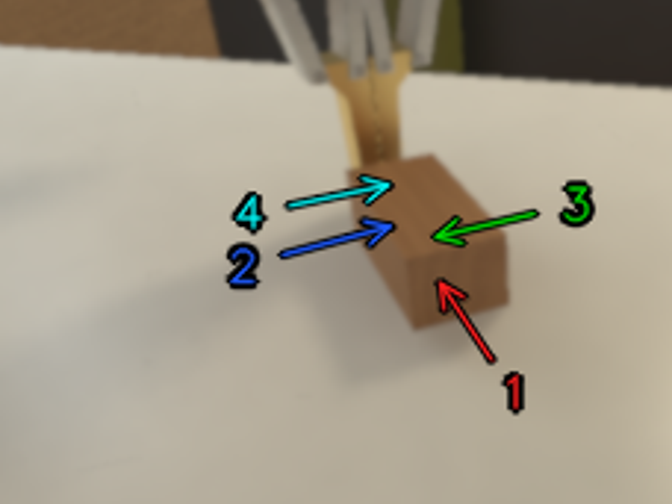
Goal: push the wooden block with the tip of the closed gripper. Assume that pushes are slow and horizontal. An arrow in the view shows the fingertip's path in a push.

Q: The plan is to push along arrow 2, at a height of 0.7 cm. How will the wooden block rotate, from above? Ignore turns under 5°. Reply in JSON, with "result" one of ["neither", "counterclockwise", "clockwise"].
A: {"result": "clockwise"}
